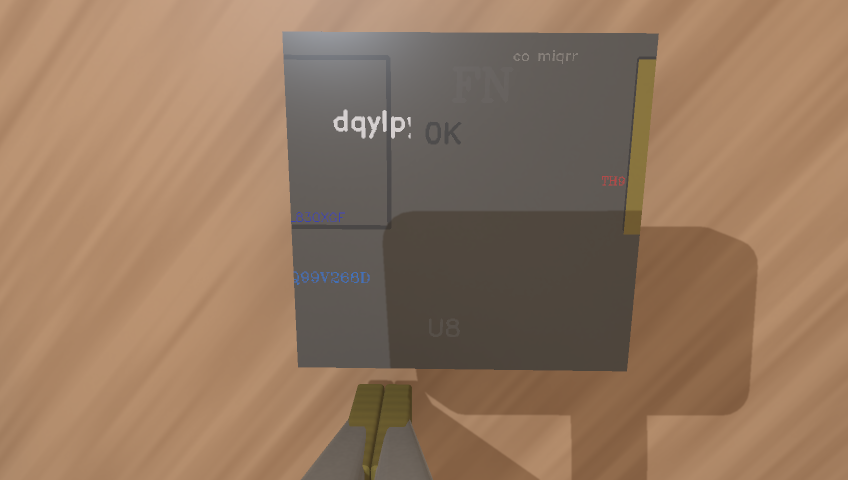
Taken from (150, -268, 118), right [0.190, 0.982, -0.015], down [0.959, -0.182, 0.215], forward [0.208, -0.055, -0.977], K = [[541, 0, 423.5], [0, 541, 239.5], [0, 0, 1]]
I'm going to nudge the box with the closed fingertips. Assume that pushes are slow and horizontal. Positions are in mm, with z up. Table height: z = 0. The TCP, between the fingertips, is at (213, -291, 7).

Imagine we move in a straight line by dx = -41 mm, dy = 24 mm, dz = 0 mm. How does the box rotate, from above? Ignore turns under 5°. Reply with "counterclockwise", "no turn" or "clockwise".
no turn

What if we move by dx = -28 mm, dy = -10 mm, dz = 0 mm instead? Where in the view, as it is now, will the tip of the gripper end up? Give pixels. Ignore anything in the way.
(315, 316)
